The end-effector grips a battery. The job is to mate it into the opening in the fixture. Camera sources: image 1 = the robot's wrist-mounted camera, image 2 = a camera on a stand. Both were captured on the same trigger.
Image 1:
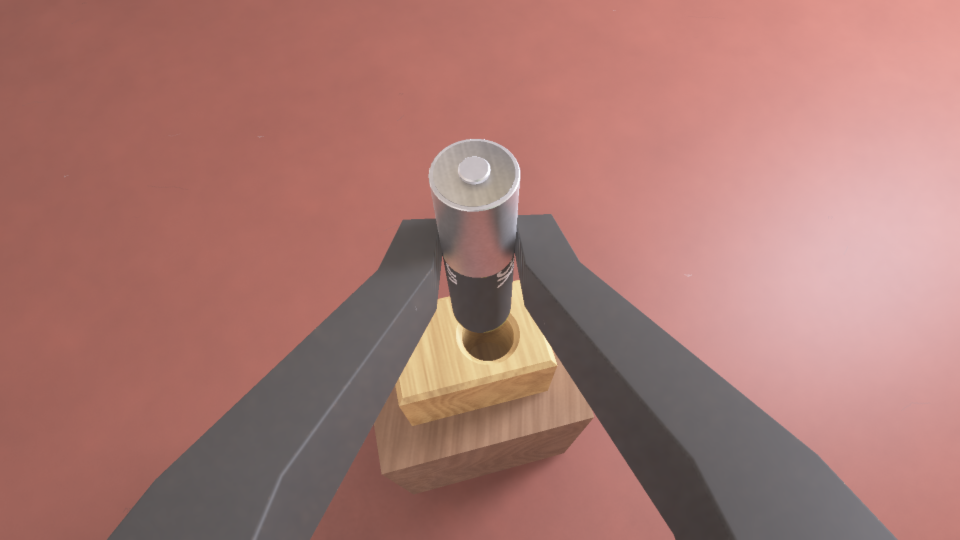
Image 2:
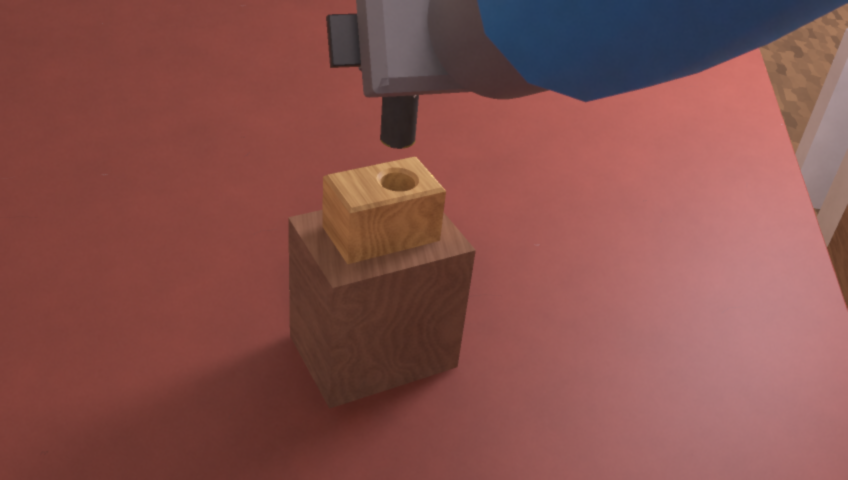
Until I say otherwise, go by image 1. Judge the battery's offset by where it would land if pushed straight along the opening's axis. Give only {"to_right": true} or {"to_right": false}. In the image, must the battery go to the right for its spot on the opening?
{"to_right": true}

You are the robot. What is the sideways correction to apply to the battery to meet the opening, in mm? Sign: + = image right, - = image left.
+2 mm

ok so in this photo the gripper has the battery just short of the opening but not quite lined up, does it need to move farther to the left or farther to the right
farther to the right
